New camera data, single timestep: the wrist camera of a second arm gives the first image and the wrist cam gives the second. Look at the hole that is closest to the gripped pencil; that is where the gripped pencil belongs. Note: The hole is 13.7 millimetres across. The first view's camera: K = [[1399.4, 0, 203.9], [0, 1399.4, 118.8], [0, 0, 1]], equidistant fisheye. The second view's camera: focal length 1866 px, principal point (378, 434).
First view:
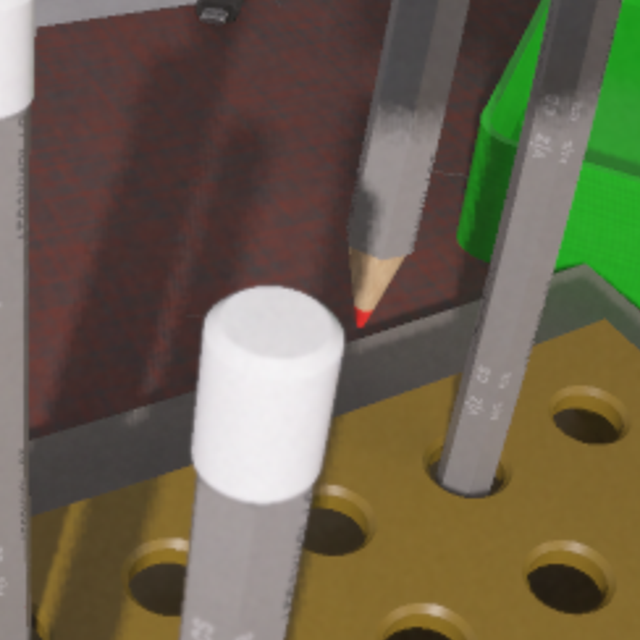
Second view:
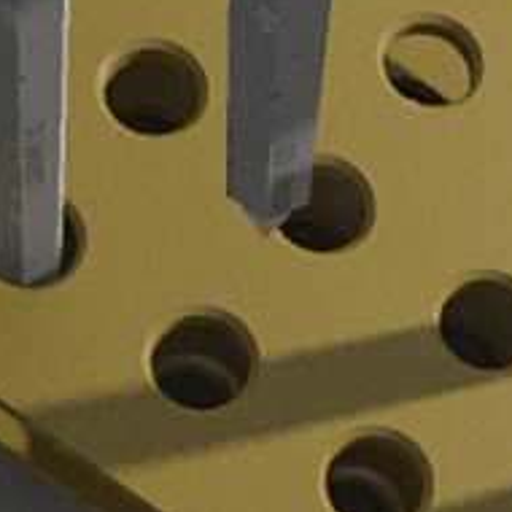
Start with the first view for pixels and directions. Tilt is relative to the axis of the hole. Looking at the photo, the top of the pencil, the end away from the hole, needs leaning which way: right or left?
left
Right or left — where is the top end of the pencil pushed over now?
It is pushed over to the right.
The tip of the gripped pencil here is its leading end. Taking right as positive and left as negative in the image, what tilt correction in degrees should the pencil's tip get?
2°
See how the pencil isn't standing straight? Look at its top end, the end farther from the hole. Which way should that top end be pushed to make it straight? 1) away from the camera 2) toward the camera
2
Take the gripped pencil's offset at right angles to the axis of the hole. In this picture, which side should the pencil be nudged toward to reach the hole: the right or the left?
It should be nudged toward the right.
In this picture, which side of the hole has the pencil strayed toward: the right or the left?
It has strayed toward the left.
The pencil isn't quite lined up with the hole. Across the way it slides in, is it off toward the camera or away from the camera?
toward
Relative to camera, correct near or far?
Far
